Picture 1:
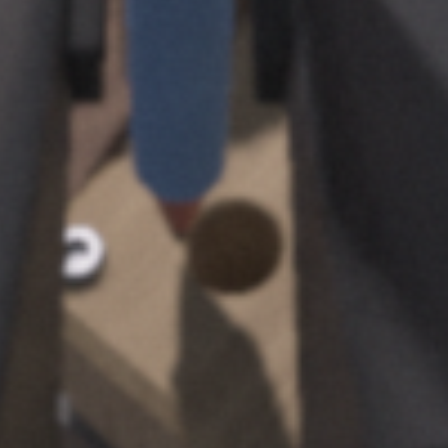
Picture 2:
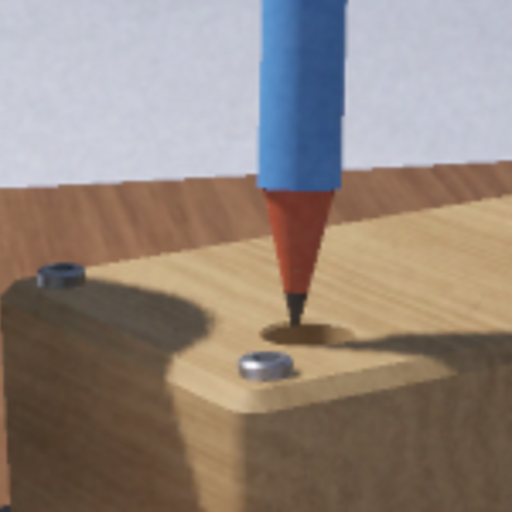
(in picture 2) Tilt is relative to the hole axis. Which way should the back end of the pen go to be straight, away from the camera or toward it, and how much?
Toward the camera, 9 degrees.
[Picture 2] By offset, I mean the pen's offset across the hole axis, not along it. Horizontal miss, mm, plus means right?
-1.3 mm
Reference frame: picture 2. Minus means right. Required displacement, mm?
-1.3 mm
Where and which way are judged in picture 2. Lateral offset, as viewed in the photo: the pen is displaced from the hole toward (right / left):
Left
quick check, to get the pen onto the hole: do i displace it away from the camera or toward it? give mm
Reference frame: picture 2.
away from the camera, 4.4 mm
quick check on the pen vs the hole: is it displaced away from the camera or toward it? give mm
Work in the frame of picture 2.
toward the camera, 4.4 mm
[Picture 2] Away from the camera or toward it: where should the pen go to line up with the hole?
Away from it
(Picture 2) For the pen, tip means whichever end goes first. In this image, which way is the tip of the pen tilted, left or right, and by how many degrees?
Left, 3 degrees
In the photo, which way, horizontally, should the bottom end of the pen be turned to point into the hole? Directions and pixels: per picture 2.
Right
